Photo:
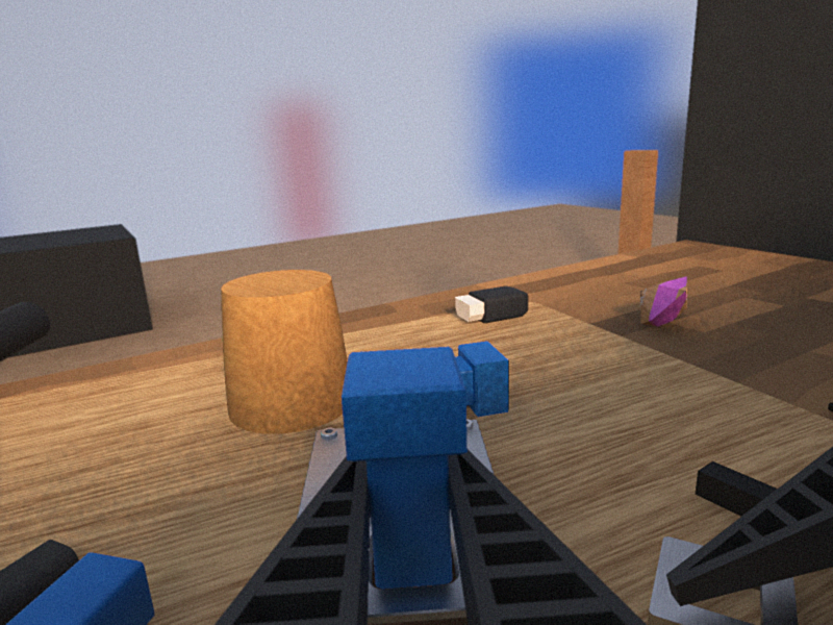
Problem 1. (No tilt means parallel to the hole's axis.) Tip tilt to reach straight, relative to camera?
2° away from the camera.
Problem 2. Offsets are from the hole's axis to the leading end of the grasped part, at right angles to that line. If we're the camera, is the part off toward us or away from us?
toward us
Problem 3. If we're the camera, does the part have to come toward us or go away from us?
away from us
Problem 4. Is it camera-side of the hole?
Yes.
